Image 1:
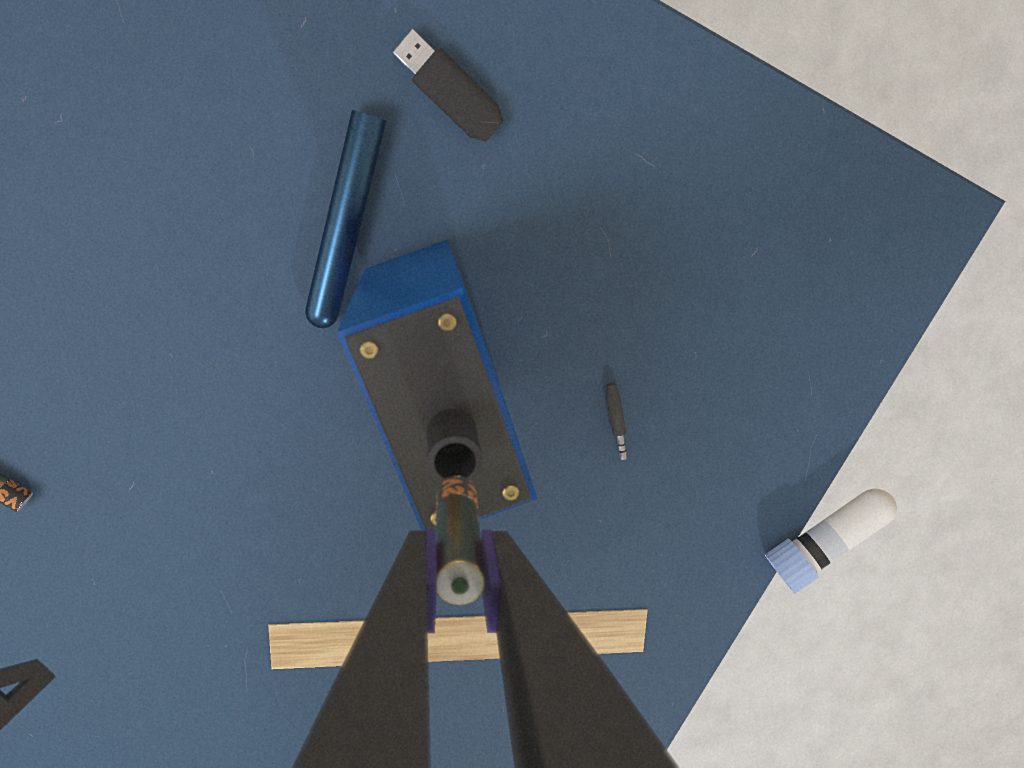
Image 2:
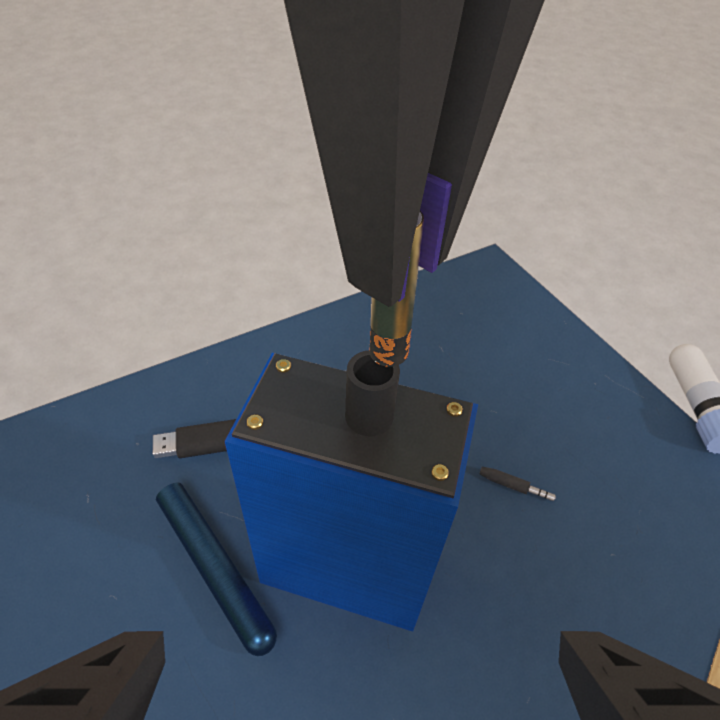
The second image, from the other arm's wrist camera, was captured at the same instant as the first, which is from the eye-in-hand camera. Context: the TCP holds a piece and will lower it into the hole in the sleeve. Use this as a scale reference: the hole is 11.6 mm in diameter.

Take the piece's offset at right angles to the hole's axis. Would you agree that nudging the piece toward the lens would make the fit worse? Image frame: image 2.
Yes

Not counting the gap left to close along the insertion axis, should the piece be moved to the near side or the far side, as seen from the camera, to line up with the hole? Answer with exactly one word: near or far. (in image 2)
far

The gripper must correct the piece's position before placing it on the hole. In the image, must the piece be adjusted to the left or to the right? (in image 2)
To the left
